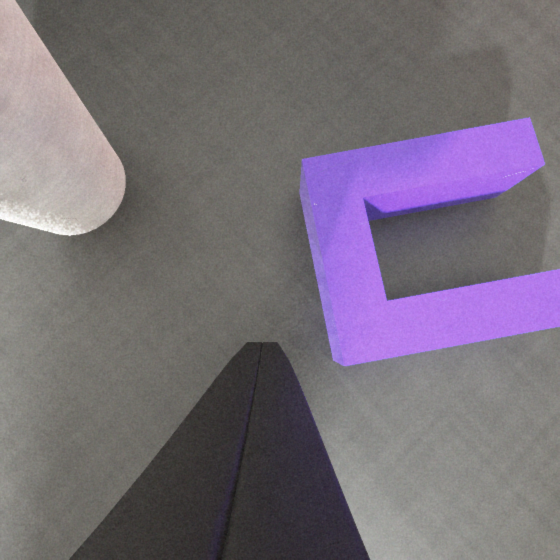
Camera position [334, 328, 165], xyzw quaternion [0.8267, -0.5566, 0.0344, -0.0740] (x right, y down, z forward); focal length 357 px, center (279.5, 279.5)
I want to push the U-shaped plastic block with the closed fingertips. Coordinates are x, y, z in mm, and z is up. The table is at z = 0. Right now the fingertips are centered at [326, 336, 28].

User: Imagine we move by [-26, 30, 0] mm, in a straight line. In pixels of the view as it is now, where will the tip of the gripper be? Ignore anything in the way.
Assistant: [161, 383]

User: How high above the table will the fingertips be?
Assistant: 28 mm

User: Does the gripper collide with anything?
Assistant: No.

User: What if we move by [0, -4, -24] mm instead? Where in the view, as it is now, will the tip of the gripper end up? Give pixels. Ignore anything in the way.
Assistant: [274, 350]
